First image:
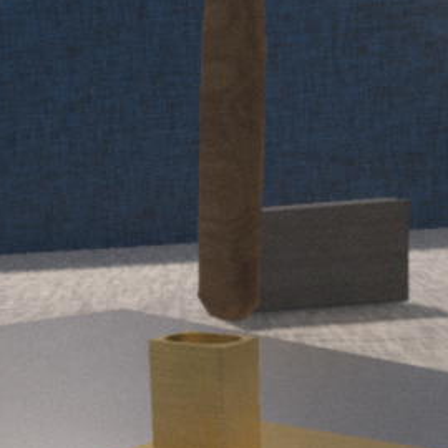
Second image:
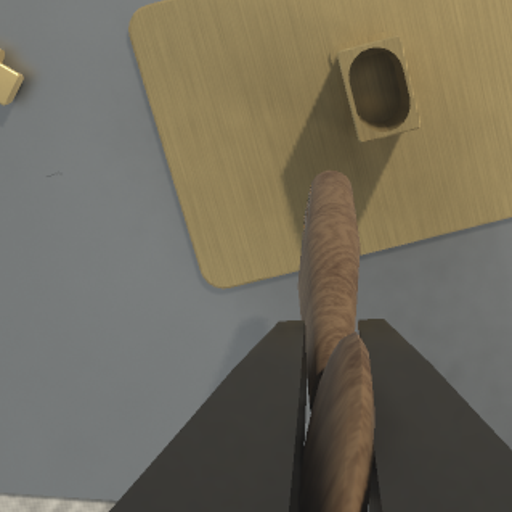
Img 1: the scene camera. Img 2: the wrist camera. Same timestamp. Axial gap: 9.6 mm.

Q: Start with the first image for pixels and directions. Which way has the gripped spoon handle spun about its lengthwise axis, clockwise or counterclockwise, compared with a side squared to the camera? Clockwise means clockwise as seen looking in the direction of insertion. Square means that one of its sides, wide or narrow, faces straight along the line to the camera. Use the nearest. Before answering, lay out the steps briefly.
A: Across its leading end, its midline runs from (215, 317) to (240, 315)
Square to the camera, that would run from (213, 316) to (241, 316)
So it's rolled about 27° counterclockwise
Answer: Counterclockwise
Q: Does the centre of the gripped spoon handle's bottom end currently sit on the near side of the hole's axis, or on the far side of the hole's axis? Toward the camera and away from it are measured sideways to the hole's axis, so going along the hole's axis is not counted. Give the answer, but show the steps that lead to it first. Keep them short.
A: Leading end at (227, 316), hole at (202, 338)
Gap along the axis ≈ 9.6 mm
Pushed straight in, it lands at (228, 359)
Its miss has a component of 21.7 px to the near side
Scale that way ≈ 0.78 px/mm
Offset = 21.7 / 0.78 = 27.8 mm
Answer: Near side
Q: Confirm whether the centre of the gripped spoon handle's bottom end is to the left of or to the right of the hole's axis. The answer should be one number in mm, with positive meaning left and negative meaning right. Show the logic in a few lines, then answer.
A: Leading end at (227, 316), hole at (202, 338)
Gap along the axis ≈ 9.6 mm
Pushed straight in, it lands at (228, 359)
Its miss has a component of 25.7 px right
Scale that way ≈ 4.39 px/mm
Offset = 25.7 / 4.39 = 5.9 mm
Answer: -5.9
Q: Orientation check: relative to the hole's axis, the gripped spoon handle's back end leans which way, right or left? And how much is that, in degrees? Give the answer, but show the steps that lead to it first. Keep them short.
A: Leading end at (227, 316)
50 mm back along its center line: (232, 82)
If it were straight, that would be at (220, 83)
The difference has a component of 11.3 px right
At about 4.97 px/mm, that's 11.3 / 4.97 = 2.3 mm
Its back end leans asin(2.3 / 50) = 3° that way, so its leading end points left
Answer: 3° right
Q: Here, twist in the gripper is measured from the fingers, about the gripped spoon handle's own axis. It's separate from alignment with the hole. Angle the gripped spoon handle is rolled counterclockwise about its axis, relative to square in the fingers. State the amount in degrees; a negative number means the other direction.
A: -13
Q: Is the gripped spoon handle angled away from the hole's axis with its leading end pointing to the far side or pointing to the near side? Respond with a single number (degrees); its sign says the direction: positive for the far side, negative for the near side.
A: 2
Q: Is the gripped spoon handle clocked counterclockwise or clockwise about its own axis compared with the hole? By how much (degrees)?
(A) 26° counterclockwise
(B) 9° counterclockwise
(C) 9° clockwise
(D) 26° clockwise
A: D
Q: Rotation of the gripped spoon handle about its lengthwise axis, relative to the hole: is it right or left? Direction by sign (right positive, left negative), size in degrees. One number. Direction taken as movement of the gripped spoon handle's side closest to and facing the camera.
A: -26
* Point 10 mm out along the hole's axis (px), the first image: (201, 298)
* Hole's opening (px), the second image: (379, 90)
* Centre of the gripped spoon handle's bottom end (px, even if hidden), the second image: (328, 201)
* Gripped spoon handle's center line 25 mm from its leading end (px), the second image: (328, 226)
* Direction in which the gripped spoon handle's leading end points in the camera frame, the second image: [-0.01, -0.32, 0.95]
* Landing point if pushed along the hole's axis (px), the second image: (328, 195)
